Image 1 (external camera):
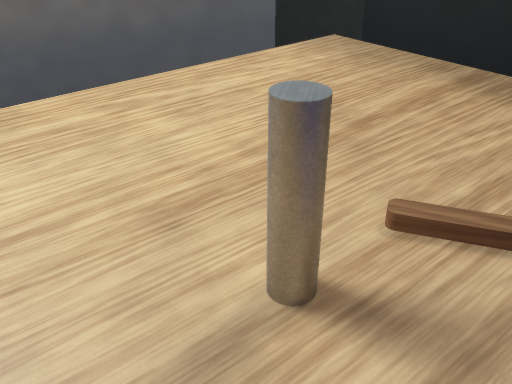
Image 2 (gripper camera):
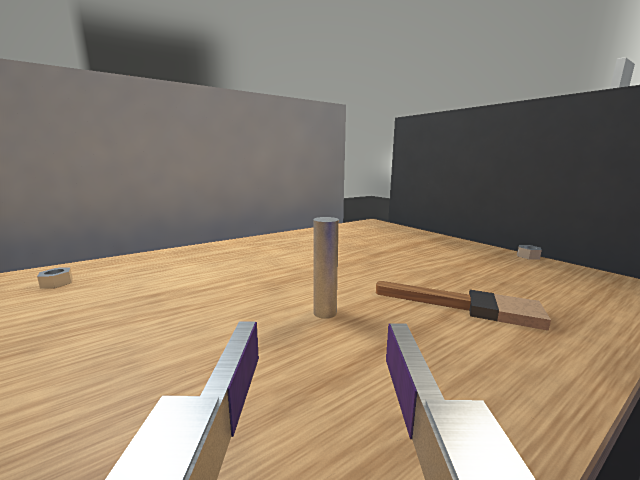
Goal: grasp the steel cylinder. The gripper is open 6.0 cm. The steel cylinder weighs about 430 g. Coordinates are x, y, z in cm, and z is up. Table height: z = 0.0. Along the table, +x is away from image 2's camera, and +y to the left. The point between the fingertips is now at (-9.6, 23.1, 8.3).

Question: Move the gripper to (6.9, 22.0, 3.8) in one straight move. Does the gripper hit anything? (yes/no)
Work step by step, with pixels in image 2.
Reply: Path of the gripper's tip: (322, 341) to (330, 286)
Height above the table: 8.3 cm to 3.8 cm
Nothing is in the way.
Answer: no

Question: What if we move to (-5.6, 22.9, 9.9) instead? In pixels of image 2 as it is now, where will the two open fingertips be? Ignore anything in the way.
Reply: (273, 275) and (377, 276)

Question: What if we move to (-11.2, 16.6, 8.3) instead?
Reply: (406, 363) and (552, 365)

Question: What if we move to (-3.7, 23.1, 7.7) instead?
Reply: (276, 296) and (367, 297)

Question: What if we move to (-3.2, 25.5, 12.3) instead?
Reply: (235, 226) and (330, 226)

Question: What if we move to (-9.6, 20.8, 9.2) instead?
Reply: (306, 323) and (438, 325)

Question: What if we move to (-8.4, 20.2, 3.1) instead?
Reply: (319, 410) and (428, 412)

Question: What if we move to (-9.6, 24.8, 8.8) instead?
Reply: (218, 329) and (348, 331)
